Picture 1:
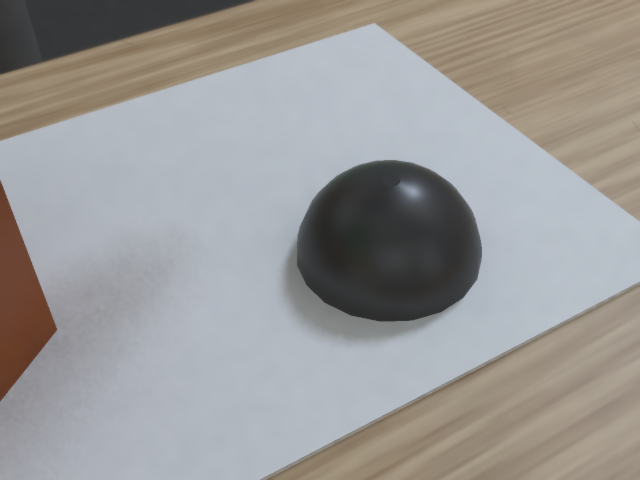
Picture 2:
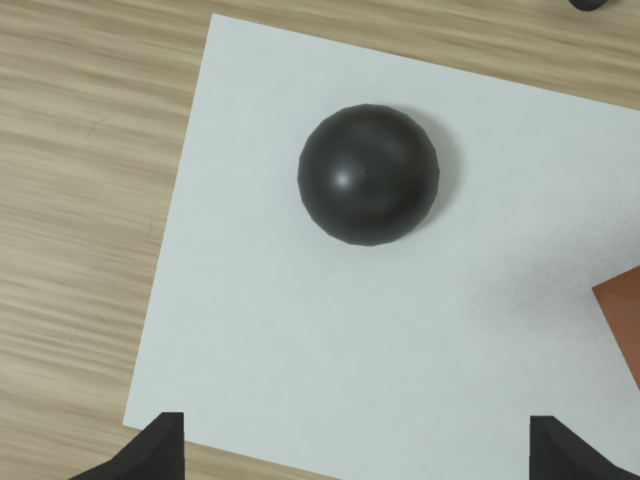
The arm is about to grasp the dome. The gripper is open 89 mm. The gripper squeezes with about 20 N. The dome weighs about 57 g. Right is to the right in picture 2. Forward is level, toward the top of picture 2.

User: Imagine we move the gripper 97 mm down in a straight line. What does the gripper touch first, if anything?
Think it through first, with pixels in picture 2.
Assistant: Path of the gripper's tip: [354, 454] to [348, 353]
Height above the table: 135 mm to 38 mm
Nothing is in the way.
Answer: Nothing
